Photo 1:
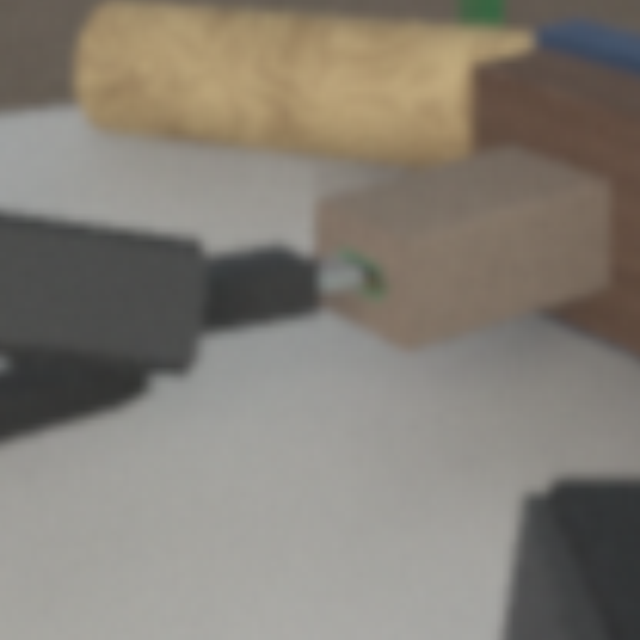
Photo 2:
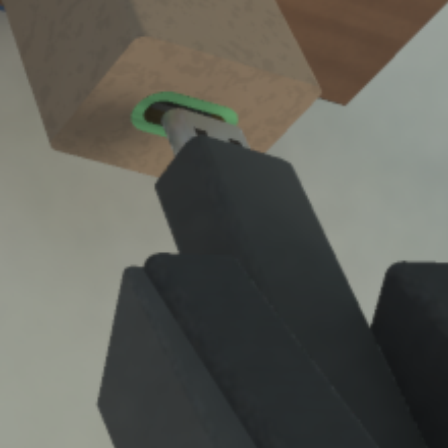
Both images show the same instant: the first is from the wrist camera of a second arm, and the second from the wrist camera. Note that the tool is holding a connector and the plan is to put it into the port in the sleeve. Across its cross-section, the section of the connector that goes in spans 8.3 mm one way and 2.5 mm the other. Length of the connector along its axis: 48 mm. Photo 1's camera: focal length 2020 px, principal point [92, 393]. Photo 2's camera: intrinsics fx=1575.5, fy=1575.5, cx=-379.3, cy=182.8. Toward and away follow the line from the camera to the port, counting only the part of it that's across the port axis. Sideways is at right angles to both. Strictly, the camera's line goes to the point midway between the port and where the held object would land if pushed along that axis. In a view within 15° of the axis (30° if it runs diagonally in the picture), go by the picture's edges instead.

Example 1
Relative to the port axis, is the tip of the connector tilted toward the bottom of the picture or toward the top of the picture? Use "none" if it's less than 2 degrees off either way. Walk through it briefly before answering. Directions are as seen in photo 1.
Tip at [349, 270]
20 mm back along its center line: [209, 294]
If it were straight, that would be at [217, 309]
The difference has a component of 16.8 px toward the top of the picture
At about 8.01 px/mm, that's 16.8 / 8.01 = 2.1 mm
Its rear end leans asin(2.1 / 20) = 6° that way, so its tip points toward the bottom of the picture
=> Down
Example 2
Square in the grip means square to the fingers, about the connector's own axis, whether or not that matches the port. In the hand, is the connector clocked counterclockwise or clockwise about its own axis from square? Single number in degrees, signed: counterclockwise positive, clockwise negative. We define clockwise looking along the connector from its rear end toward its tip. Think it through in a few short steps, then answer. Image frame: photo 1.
Across its tip, its midline runs from [349, 279] to [349, 261]
Square in the fingers, that would run from [350, 279] to [347, 260]
So it's rolled about 17° clockwise
=> -17
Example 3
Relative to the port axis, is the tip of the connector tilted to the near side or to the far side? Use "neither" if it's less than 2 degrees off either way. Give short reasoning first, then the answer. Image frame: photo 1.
If it were straight, the connector would be seen about 58° from end-on
It's seen about 62° from end-on
Its rear end leans 62 - 58 = 4° to the far side, so its tip points to the near side
=> Near side
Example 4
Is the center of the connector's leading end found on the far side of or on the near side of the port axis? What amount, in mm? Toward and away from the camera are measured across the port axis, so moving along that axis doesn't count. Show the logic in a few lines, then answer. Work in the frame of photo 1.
Photo 1: tip at [349, 270], port at [360, 274]
Photo 2: tip at [201, 125], port at [184, 118]
Let g be the gap along the axis, d the offset away from photo 1's camera, and s the offset downward in photo 1
s ≈ -1.0 mm
In photo 1 it looks 1.3 mm out along the axis: 0.85 g + 0.53 d = 1.3
In photo 2 it looks 1.1 mm across the axis (right is positive): -0.91 d - 0.42 s = 1.1
Solving: g = 2.0 mm, d = -0.7 mm
=> Near side, 0.7 mm
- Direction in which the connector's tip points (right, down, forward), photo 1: [0.92, -0.17, 0.35]
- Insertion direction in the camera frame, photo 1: [0.87, -0.27, 0.40]
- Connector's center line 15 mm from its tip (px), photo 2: [247, 233]
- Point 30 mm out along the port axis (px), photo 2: [292, 373]
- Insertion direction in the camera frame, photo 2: [-0.05, -0.73, 0.68]
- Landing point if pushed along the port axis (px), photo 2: [194, 110]
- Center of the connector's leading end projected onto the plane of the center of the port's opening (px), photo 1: [361, 266]
